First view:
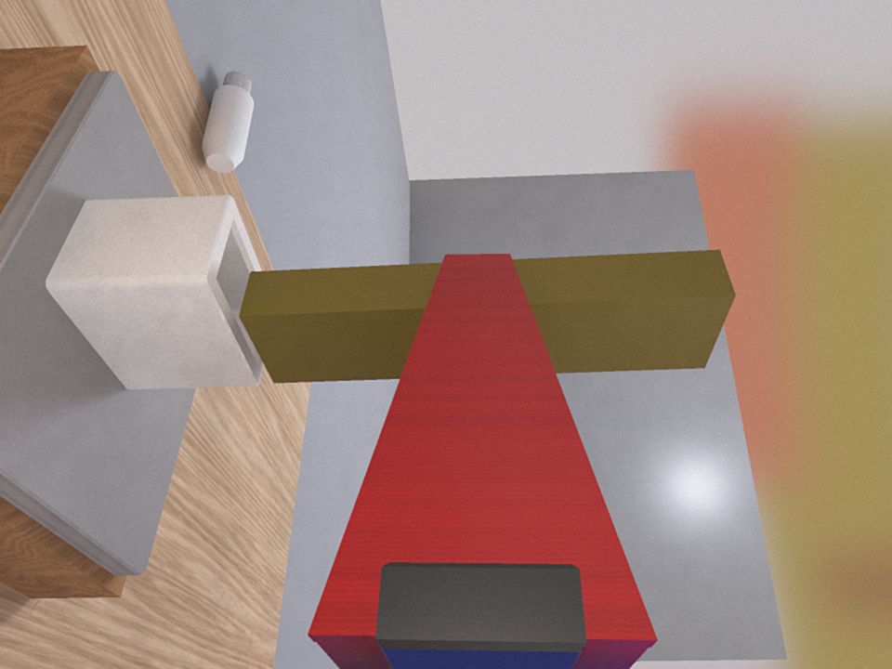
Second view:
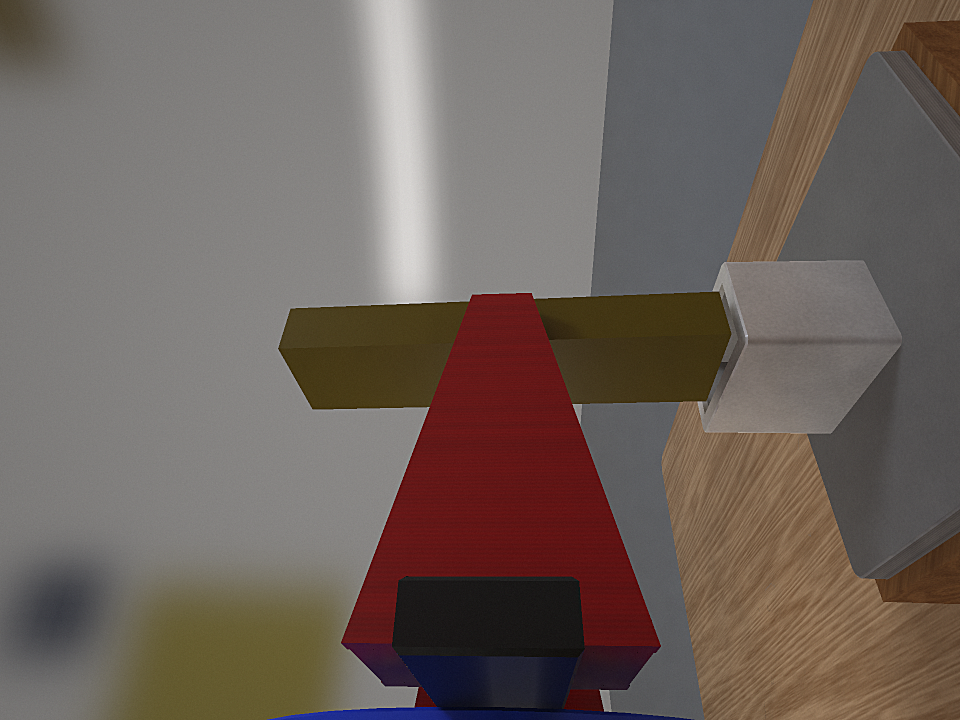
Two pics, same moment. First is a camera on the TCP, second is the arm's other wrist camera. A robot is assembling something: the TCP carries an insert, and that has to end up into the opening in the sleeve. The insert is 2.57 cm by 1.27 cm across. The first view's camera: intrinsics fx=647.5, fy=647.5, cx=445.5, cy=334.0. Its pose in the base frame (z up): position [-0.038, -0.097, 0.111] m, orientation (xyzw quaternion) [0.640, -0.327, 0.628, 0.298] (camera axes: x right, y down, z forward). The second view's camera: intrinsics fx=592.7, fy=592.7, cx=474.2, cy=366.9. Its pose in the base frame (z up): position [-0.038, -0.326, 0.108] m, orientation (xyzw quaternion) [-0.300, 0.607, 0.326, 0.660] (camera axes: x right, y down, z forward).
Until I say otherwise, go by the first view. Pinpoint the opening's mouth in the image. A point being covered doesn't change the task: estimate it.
(246, 295)

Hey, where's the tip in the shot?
(262, 329)

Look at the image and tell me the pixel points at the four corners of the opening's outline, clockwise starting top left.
(234, 224), (268, 308), (257, 359), (218, 278)

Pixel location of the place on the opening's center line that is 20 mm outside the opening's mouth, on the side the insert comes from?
(333, 292)

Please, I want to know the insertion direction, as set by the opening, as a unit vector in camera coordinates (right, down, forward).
[-1.00, 0.03, 0.03]

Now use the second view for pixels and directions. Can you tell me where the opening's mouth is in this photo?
(713, 351)

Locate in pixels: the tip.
(712, 348)

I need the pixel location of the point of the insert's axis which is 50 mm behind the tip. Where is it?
(502, 355)

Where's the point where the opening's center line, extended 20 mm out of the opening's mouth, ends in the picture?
(632, 351)

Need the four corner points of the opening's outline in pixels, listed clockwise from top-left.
(721, 288), (735, 338), (705, 408), (694, 361)

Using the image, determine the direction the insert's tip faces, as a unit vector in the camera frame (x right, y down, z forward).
[0.99, -0.03, -0.10]

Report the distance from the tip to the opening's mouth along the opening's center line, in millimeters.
2.7 mm

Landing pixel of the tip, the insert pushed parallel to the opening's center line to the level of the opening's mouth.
(724, 348)

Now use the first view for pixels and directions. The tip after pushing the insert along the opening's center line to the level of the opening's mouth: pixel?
(251, 330)

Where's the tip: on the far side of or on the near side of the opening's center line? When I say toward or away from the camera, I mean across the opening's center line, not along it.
far side

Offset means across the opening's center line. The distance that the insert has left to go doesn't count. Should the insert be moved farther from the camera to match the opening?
No

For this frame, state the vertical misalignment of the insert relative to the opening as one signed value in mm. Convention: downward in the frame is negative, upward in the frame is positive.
-8.0 mm

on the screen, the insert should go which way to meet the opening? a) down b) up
b

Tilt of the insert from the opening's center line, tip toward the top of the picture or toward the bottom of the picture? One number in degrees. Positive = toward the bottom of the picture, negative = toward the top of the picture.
1

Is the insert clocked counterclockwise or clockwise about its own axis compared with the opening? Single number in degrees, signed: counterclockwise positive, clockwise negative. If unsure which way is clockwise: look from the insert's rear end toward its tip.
0

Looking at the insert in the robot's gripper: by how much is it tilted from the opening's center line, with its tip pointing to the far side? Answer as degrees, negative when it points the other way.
2

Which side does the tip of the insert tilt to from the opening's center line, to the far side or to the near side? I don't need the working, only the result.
far side
